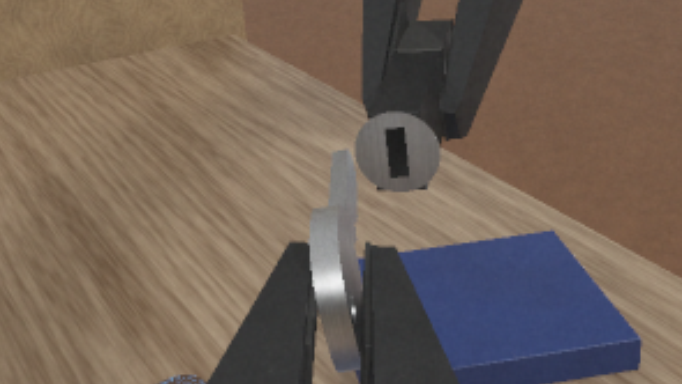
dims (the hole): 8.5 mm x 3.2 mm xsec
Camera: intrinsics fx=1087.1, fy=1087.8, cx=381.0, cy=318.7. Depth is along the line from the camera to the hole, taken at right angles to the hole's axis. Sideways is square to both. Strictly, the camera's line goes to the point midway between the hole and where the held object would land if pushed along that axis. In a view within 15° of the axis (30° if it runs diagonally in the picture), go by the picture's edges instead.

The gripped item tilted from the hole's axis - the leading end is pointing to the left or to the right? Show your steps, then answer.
Leading end at [346, 165]
30 mm back along its center line: [341, 263]
If it were straight, that would be at [301, 263]
The difference has a component of 37.3 px to the right
At about 7.63 px/mm, that's 37.3 / 7.63 = 4.9 mm
Its back end leans asin(4.9 / 30) = 9° that way, so its leading end points to the left
Final answer: left
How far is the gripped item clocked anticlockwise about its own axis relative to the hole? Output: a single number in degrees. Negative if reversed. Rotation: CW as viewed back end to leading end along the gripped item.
4
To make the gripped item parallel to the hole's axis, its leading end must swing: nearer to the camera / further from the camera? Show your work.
If it were straight, the gripped item would be seen about 28° from end-on
It's seen about 25° from end-on
Its back end leans 28 - 25 = 3° nearer to the camera, so its leading end points further from the camera
Final answer: nearer
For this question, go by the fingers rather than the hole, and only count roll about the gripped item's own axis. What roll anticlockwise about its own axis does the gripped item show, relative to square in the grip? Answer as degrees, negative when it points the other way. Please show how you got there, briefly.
Across its leading end, its midline runs from [338, 166] to [353, 163]
Square in the fingers, that would run from [337, 164] to [354, 165]
So it's rolled about 14° anticlockwise
Final answer: 14
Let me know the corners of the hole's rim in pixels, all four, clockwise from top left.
[384, 128], [404, 127], [409, 177], [390, 177]
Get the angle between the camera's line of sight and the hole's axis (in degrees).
26°
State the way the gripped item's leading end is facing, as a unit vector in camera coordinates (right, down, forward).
[-0.01, -0.55, 0.84]
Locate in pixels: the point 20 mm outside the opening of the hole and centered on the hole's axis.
[375, 211]
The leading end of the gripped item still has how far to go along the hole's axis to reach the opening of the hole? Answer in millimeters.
6.3 mm
